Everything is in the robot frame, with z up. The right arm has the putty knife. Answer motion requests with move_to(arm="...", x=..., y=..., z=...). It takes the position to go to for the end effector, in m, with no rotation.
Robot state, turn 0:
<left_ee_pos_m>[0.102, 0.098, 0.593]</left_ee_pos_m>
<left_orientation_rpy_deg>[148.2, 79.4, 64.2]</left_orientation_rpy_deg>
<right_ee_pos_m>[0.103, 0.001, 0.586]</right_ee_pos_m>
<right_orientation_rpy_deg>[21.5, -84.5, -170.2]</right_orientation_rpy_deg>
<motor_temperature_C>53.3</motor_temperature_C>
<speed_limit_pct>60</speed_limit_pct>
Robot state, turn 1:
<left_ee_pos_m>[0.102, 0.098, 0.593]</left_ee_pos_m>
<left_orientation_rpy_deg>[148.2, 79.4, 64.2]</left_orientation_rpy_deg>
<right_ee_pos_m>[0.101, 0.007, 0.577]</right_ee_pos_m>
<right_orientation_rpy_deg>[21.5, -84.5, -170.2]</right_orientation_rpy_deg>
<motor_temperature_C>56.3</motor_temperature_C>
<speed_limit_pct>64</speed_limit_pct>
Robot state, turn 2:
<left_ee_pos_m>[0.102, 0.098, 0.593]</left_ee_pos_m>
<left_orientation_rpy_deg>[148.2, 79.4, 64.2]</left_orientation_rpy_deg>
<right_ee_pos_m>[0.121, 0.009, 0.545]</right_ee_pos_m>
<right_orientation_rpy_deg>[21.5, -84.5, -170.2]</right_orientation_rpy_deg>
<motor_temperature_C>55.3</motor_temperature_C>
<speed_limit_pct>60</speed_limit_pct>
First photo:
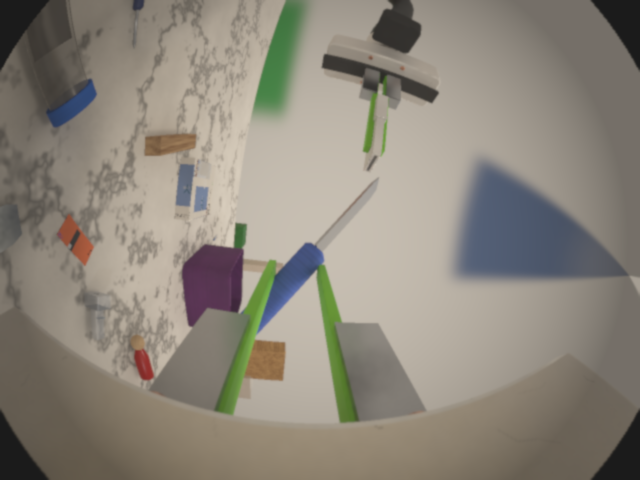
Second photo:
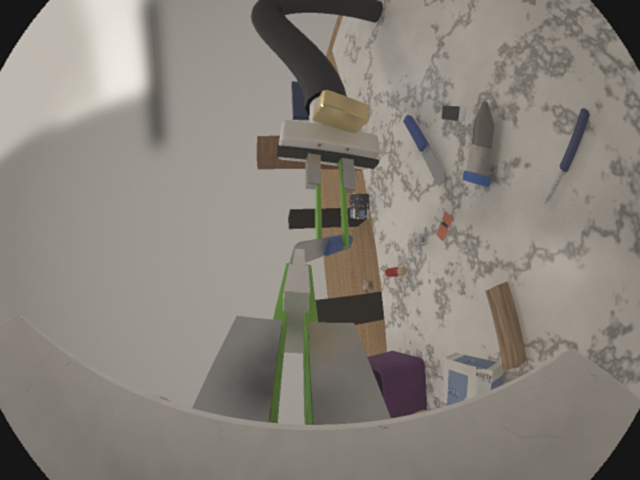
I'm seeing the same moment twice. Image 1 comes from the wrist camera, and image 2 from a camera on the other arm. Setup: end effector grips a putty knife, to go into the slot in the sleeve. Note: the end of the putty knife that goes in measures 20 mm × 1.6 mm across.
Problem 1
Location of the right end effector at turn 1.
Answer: [0.101, 0.007, 0.577]
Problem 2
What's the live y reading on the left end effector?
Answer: 0.098
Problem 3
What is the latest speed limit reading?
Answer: 60%
